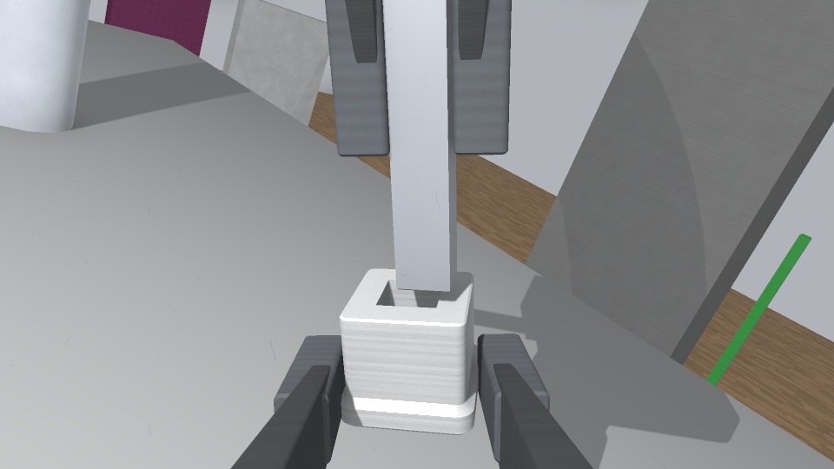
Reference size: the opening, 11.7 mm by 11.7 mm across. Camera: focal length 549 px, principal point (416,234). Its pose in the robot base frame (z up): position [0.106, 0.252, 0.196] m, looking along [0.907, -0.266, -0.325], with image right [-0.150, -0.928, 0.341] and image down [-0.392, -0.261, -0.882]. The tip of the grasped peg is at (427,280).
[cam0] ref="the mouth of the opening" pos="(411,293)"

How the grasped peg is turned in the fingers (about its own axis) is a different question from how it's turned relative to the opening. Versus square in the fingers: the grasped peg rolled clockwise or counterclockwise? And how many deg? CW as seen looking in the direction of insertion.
clockwise, 6°

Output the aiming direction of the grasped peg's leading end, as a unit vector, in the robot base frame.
[-0.07, -0.37, -0.93]

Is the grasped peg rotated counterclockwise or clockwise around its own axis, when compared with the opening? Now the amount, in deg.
clockwise, 2°

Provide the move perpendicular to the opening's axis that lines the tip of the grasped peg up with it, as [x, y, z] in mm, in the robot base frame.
[1.0, 3.0, -1.3]

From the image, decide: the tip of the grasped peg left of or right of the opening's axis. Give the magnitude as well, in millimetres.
right, 3.4 mm

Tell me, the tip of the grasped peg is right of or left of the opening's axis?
right

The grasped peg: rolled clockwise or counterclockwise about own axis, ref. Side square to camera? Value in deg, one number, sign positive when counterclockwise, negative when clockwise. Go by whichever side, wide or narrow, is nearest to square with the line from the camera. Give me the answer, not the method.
-11

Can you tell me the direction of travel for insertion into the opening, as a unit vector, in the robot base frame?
[-0.07, -0.37, -0.93]

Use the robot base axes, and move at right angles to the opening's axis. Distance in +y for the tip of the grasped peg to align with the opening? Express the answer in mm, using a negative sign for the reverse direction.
+3.0

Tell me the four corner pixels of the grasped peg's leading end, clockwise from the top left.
(407,268), (457,271), (450,293), (396,290)

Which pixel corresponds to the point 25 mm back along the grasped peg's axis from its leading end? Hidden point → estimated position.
(424,154)

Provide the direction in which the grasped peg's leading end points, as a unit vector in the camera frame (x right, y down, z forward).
[0.03, 0.94, 0.34]

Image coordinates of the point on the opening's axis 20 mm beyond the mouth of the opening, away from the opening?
(407,196)

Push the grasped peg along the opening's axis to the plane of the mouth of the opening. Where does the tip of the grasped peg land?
(428,293)

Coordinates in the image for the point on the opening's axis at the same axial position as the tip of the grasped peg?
(410,279)
